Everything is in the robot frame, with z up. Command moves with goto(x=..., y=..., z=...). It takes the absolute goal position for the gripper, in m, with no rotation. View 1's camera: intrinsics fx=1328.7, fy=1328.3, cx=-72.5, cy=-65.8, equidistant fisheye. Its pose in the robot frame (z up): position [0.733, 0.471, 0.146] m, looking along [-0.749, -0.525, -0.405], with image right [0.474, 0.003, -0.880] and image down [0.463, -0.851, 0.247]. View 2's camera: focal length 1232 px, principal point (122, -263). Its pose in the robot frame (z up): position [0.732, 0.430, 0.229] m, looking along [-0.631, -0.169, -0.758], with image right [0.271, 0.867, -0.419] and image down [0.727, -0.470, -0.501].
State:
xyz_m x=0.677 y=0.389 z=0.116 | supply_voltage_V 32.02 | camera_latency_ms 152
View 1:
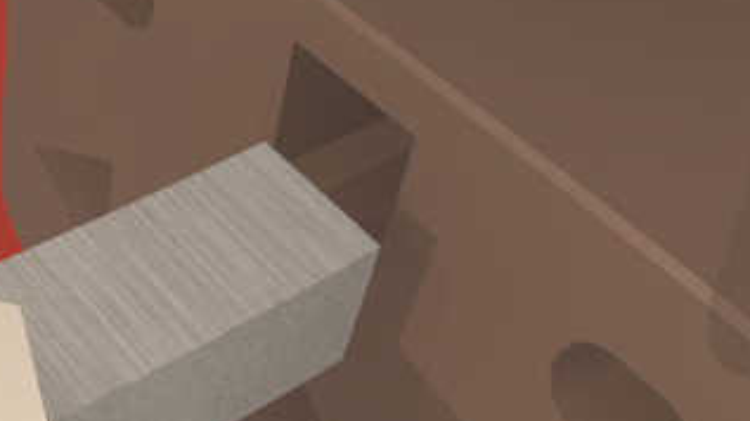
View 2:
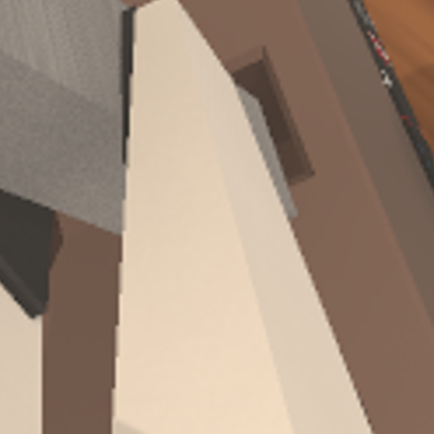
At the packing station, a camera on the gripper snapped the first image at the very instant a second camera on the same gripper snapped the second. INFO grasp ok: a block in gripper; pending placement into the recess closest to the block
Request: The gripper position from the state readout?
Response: x=0.677 y=0.389 z=0.116
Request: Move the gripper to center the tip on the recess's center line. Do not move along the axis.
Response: goto(x=0.668, y=0.388, z=0.116)
